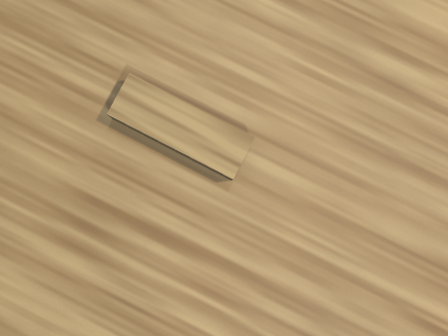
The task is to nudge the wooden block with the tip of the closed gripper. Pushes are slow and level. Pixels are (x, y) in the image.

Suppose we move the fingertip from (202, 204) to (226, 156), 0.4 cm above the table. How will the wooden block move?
It slides, and turns counterclockwise by about 30° (seen from above).
